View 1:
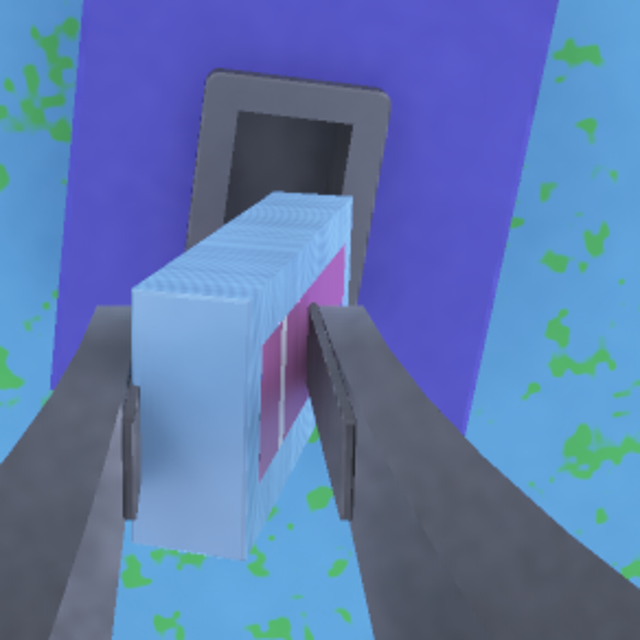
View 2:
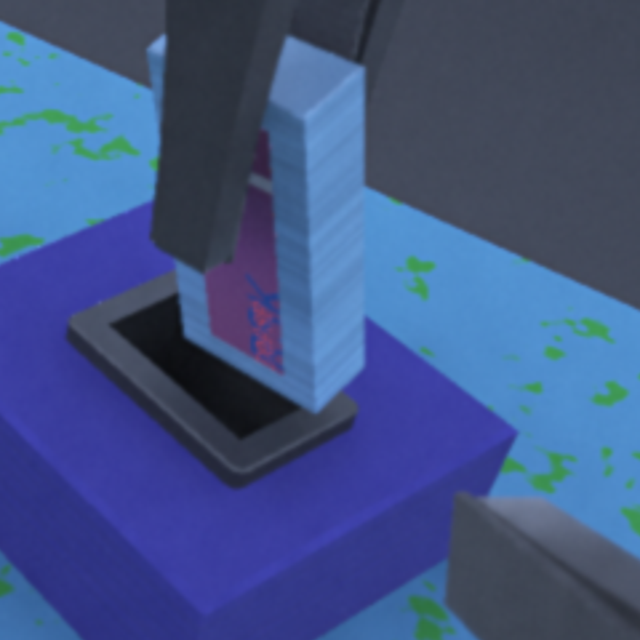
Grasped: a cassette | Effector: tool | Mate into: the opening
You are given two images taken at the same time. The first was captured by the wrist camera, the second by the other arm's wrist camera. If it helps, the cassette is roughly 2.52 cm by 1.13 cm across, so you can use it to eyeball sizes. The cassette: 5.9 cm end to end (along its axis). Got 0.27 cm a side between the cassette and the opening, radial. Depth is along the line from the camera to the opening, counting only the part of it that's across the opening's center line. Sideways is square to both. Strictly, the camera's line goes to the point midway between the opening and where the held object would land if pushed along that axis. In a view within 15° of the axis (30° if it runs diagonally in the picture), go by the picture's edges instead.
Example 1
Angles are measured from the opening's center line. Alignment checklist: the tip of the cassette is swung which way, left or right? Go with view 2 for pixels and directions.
right
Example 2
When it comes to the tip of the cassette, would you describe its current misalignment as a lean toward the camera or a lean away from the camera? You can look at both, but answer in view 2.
Away
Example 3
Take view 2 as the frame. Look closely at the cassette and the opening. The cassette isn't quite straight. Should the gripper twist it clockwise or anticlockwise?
clockwise
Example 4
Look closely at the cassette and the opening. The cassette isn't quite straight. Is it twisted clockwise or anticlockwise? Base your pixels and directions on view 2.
anticlockwise
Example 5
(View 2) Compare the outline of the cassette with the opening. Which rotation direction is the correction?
Clockwise
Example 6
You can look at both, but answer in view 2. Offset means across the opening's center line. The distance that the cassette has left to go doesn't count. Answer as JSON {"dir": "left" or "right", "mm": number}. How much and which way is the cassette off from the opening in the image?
{"dir": "right", "mm": 9}
